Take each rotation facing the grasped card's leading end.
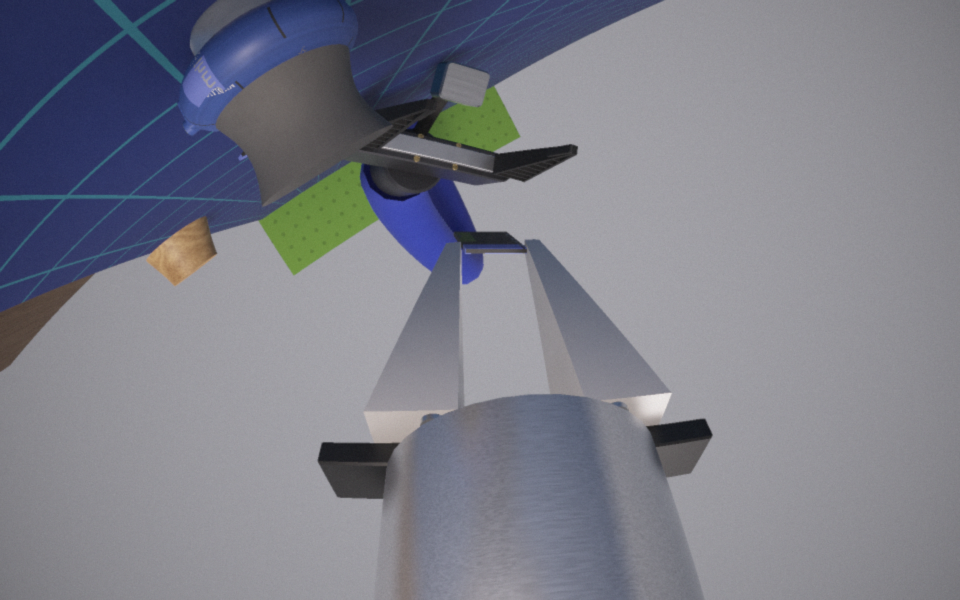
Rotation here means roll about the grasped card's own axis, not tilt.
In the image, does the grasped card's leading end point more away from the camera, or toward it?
away
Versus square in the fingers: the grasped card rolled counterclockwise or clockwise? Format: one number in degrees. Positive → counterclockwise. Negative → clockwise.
5
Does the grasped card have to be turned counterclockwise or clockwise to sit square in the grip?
clockwise
